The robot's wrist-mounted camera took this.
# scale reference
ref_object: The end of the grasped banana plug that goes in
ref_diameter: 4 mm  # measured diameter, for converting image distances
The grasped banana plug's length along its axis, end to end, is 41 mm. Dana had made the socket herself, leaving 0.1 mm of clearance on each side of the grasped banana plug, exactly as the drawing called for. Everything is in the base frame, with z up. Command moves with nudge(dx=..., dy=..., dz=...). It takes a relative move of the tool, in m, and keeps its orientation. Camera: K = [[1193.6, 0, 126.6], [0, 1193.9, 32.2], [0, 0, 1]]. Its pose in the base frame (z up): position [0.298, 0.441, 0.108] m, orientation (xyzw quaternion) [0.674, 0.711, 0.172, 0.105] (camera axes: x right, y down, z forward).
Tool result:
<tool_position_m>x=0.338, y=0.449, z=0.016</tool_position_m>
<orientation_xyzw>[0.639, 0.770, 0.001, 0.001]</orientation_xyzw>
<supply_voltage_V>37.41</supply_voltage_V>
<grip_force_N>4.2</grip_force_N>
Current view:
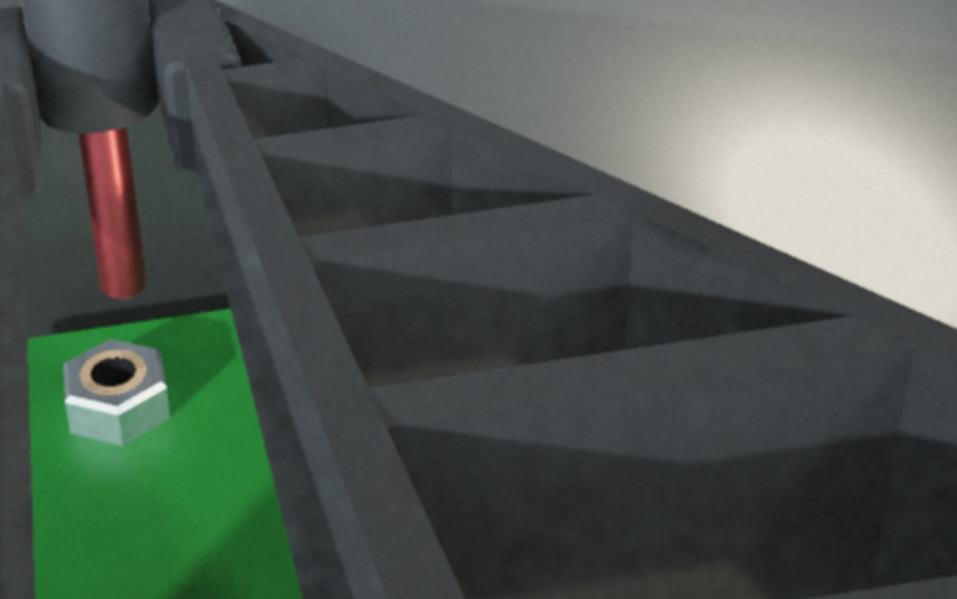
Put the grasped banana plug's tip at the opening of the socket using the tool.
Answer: nudge(dx=0.009, dy=0.000, dz=-0.001)

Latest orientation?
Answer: [0.639, 0.770, 0.001, 0.001]
